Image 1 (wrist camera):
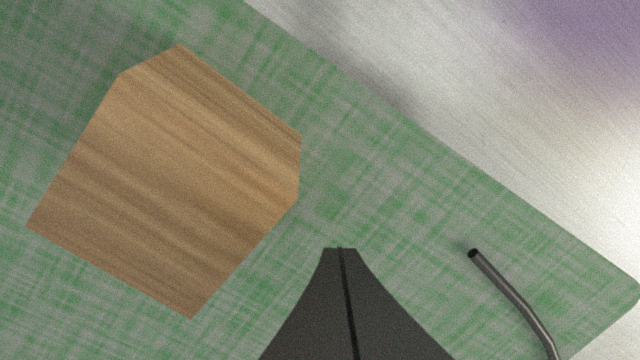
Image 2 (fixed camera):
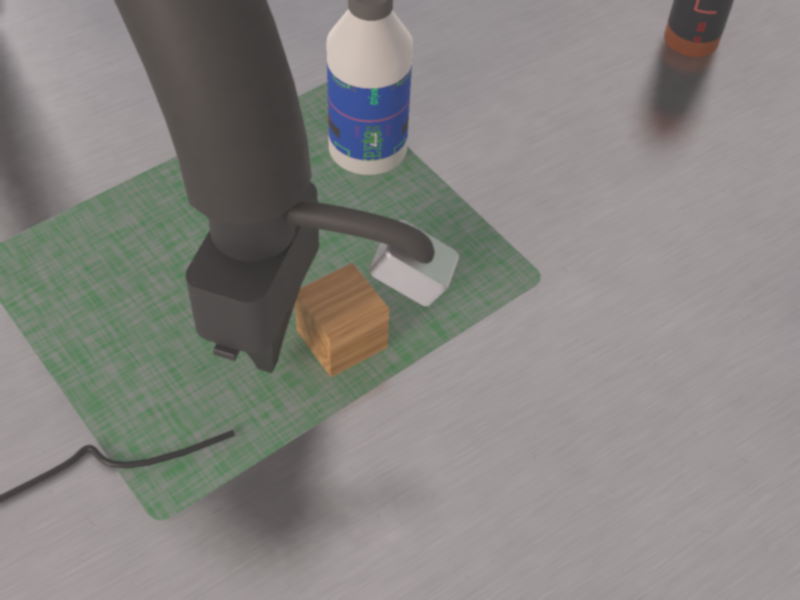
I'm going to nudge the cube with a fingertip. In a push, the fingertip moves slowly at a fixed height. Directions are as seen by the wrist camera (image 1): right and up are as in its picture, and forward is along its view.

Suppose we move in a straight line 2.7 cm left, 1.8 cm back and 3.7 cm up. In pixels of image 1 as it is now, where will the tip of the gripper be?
(246, 138)

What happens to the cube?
It slides, and turns counterclockwise by about 40° (seen from above).
